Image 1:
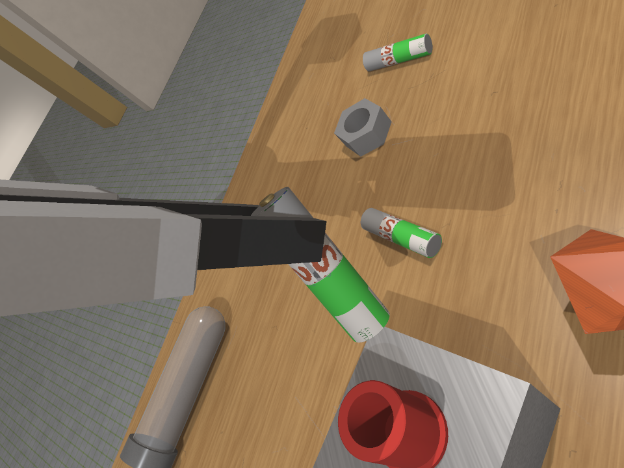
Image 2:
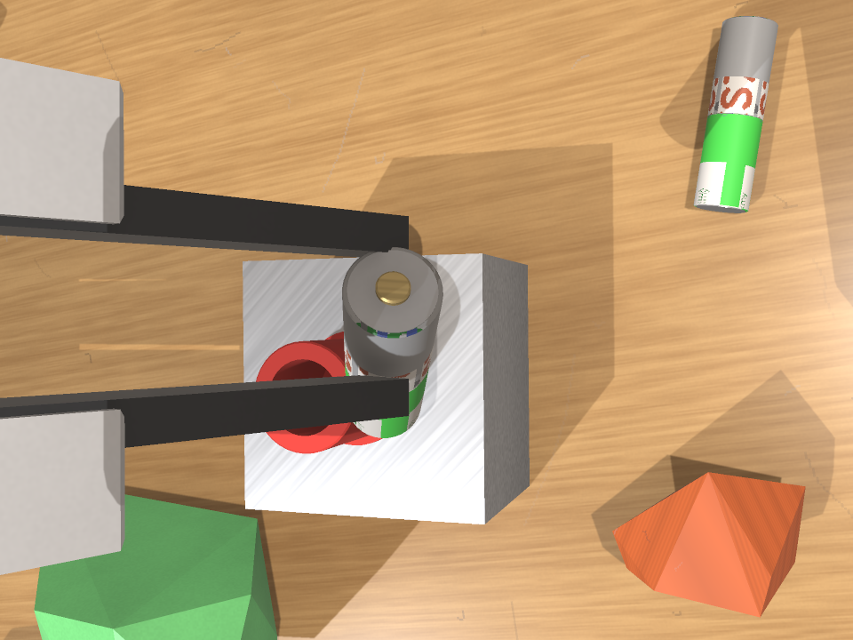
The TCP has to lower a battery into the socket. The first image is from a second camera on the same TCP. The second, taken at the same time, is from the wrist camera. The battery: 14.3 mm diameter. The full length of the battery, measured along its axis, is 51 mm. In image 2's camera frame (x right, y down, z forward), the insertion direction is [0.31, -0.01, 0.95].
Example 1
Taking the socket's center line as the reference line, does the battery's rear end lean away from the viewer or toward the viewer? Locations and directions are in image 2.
toward
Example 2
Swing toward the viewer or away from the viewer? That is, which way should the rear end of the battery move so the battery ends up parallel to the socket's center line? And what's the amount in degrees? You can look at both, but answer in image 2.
away, 27 deg
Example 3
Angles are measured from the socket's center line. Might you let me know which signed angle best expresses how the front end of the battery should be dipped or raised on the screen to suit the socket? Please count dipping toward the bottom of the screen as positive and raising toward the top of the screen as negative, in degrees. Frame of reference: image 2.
-18°
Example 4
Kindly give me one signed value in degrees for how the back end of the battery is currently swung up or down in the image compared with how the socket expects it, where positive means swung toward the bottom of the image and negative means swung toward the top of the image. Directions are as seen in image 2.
-18°
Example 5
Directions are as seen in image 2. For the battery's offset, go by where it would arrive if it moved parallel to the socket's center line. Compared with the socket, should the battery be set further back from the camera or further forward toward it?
Further back
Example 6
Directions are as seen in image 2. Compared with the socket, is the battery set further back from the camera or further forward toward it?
Further forward
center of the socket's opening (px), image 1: [369, 419]
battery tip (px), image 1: [371, 325]
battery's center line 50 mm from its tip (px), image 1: [268, 201]
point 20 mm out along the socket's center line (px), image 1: [336, 409]
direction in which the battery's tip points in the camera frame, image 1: [0.61, 0.75, 0.25]
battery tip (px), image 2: [384, 402]
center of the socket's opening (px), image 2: [303, 397]
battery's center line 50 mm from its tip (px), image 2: [392, 290]
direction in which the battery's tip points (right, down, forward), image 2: [-0.07, 0.40, 0.91]
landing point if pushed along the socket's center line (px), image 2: [416, 394]
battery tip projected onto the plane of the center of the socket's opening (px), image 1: [398, 342]
